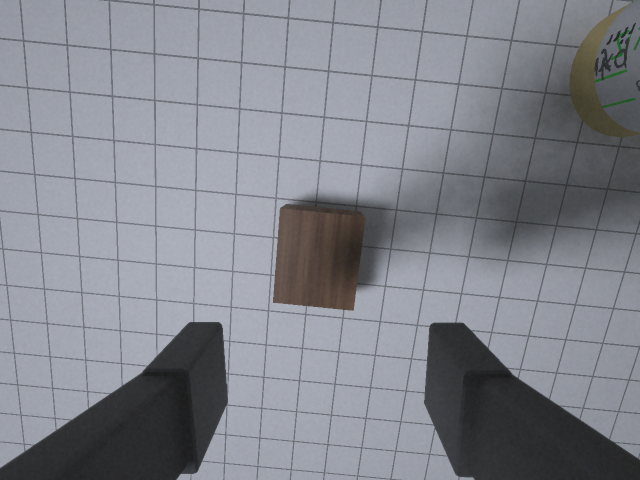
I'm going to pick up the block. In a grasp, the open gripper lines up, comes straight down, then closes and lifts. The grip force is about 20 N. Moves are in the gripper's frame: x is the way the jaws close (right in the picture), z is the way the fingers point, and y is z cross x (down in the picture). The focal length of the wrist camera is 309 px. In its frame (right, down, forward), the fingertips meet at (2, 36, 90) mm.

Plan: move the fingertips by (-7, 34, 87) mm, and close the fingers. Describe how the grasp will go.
The fingers miss it, and close on air.
